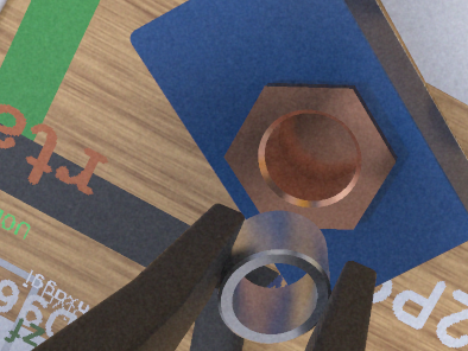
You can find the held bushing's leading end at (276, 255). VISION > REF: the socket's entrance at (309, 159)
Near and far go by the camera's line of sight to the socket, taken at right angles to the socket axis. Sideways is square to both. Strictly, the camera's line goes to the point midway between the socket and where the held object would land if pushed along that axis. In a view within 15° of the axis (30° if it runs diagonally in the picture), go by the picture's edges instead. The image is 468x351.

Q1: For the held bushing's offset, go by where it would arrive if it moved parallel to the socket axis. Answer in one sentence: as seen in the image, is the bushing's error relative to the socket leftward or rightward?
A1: Its error is rightward.
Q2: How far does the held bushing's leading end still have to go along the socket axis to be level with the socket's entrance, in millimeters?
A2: 34 mm
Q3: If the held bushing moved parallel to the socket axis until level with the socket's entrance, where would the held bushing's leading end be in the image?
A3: (313, 190)
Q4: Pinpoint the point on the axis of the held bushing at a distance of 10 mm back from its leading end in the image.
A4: (275, 283)
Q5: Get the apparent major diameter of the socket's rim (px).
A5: 94
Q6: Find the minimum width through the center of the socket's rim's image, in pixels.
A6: 87
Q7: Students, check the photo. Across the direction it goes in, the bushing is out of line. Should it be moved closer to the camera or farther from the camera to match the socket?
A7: Closer
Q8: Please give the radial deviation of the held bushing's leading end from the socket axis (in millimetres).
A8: 8
